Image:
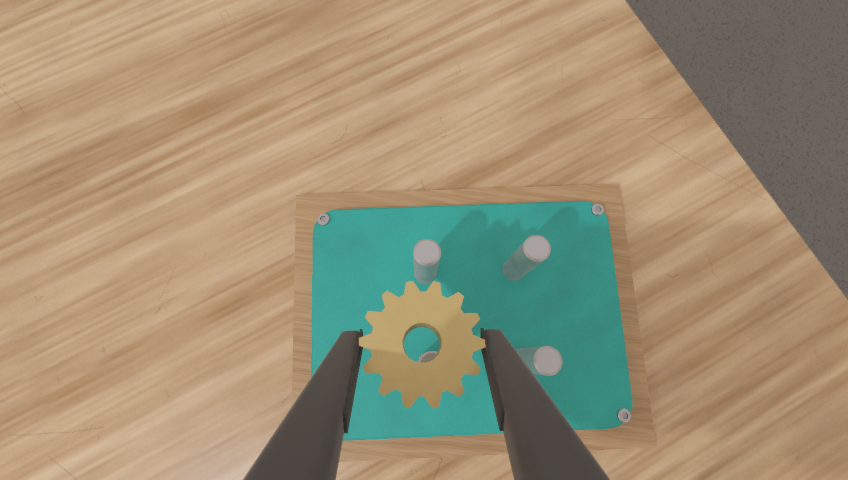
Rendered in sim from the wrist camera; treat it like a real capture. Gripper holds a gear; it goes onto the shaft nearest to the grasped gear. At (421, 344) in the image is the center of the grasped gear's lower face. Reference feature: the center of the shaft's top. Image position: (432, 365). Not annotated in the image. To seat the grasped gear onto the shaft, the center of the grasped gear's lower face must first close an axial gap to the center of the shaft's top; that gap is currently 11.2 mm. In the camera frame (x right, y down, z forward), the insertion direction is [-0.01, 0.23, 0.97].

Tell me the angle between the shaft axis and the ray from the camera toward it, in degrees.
1.9°

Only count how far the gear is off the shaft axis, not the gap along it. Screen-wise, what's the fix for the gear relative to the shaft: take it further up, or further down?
Take it further down on the screen.

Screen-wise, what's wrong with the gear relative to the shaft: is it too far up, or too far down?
It's too far up on the screen.

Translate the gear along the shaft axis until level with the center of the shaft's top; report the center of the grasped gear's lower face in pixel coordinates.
(421, 345)

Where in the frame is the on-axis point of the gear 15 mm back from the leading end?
(422, 343)

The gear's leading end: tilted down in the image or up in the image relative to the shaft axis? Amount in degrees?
Down, 0.7°

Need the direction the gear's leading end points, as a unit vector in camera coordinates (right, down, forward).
[-0.01, 0.25, 0.97]

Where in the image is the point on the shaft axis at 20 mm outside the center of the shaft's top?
(433, 366)

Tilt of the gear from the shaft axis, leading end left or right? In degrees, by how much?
0.0°

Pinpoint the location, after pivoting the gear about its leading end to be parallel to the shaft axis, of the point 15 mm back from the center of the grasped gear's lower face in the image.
(422, 343)
